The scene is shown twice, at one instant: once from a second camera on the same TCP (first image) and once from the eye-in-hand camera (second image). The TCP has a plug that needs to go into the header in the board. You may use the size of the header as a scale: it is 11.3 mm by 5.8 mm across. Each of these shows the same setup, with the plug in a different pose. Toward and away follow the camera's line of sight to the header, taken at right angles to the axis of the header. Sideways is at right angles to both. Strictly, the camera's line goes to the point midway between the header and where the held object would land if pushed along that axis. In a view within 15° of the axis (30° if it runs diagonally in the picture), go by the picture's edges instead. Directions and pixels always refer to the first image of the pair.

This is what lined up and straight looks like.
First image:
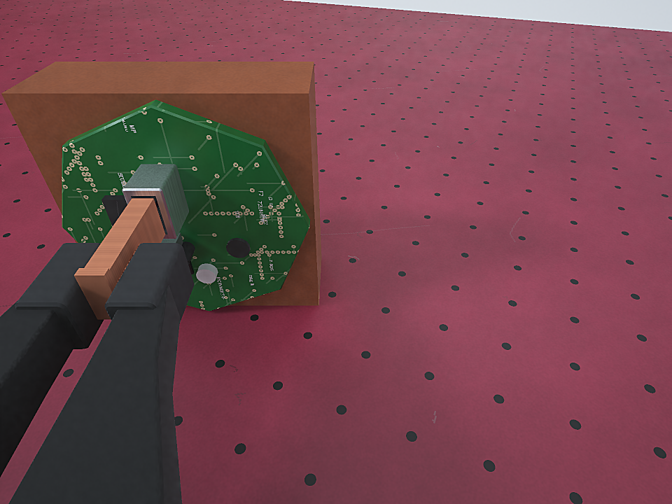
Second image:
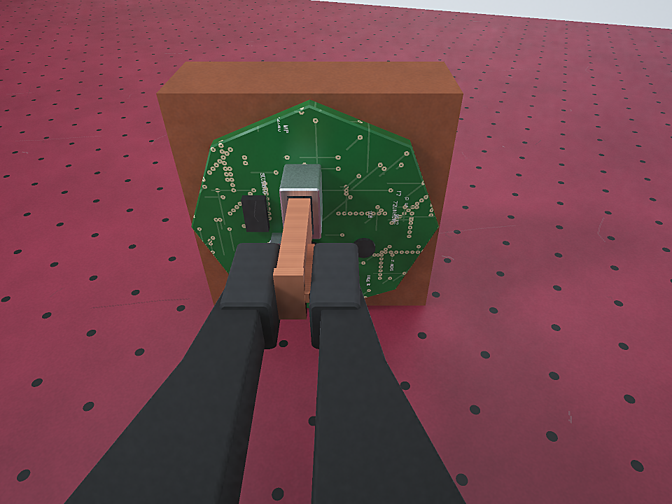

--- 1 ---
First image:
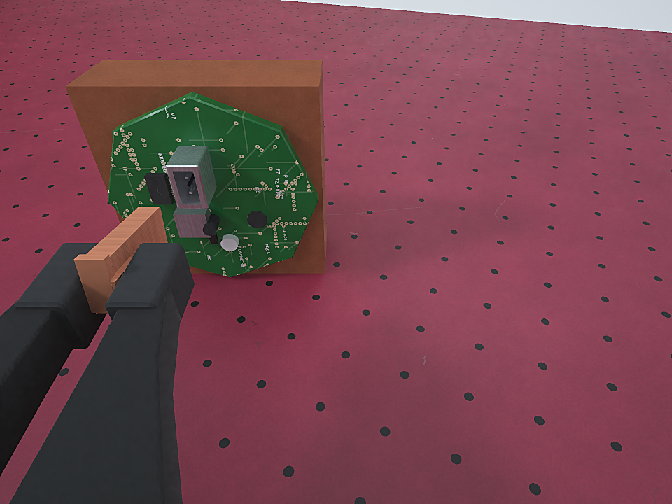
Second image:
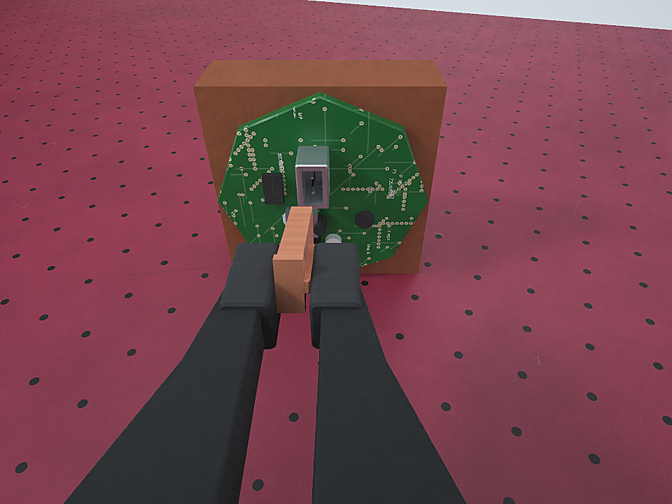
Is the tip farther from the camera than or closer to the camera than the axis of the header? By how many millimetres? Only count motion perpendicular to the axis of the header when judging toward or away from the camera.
Closer, 2.0 mm
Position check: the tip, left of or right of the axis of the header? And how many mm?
Left, 2.7 mm
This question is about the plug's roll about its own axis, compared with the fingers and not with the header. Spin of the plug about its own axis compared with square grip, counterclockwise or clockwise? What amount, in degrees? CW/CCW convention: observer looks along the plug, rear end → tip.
0°
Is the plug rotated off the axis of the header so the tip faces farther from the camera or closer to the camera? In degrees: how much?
Farther, 9°
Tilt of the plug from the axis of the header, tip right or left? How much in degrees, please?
Right, 7°
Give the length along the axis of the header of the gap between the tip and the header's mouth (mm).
22.5 mm
